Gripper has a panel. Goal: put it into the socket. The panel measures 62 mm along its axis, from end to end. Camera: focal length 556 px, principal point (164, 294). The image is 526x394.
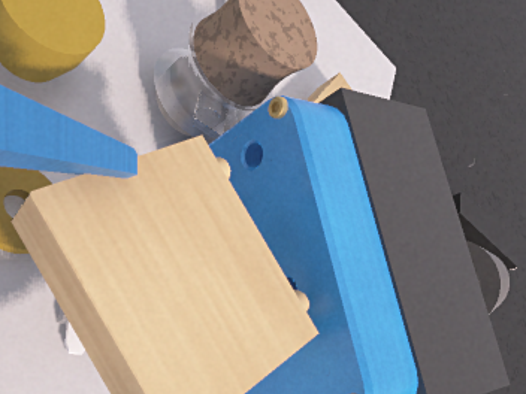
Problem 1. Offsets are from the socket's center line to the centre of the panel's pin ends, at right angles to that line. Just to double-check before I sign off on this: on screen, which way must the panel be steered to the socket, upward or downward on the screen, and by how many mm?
Upward, 3.9 mm

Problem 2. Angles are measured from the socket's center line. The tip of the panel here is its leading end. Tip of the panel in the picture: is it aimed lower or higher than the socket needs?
higher

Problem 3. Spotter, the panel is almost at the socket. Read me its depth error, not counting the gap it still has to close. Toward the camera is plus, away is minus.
+6.2 mm

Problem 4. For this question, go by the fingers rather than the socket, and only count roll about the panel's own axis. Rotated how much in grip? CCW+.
+20°

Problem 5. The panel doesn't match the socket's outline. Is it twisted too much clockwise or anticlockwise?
anticlockwise

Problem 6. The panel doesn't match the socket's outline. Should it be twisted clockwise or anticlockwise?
clockwise

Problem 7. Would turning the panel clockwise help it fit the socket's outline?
Yes.

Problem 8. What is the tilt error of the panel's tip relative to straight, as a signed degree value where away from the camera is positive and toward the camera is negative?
+7°

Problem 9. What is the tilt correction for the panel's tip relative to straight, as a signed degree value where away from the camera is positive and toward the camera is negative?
-7°
